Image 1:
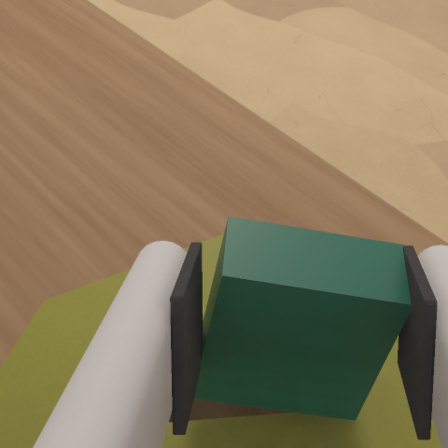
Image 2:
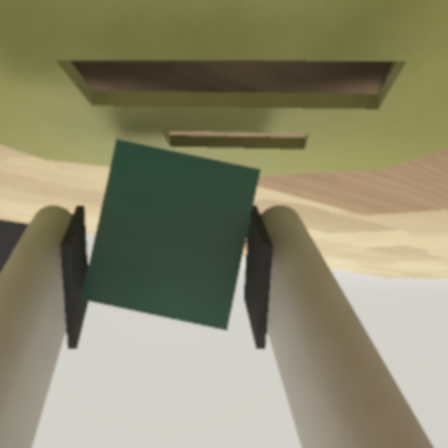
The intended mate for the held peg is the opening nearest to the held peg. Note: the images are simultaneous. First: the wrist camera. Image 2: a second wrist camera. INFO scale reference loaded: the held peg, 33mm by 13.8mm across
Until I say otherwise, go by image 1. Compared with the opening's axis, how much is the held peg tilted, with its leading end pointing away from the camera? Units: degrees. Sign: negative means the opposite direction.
-1

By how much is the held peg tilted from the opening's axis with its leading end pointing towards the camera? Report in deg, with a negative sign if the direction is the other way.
1

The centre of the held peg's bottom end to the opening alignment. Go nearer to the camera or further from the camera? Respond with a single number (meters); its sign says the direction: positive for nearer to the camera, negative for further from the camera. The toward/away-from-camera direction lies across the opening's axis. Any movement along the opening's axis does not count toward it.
-0.0011

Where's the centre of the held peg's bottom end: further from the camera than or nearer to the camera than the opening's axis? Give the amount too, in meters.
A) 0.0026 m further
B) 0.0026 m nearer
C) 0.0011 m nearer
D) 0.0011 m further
C

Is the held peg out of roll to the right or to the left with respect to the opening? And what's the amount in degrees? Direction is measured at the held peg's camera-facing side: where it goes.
8 degrees left

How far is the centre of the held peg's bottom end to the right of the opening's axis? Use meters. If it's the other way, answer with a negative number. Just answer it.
0.0109
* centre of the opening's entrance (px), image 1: (221, 386)
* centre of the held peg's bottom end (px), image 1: (275, 378)
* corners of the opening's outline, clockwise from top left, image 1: (142, 362), (295, 351), (304, 411), (140, 424)
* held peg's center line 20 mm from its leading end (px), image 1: (296, 318)
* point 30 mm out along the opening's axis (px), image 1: (223, 295)
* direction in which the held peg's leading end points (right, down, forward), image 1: [-0.21, 0.78, 0.59]
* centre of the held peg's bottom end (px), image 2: (187, 160)
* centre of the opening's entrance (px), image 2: (235, 140)
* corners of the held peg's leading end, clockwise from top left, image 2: (116, 138), (261, 169), (252, 180), (120, 152)
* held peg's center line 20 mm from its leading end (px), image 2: (169, 243)
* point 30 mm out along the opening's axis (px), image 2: (228, 266)
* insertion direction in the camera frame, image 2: [0.06, -1.00, 0.07]
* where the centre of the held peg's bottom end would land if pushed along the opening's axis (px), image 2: (188, 136)
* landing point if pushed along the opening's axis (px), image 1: (273, 393)
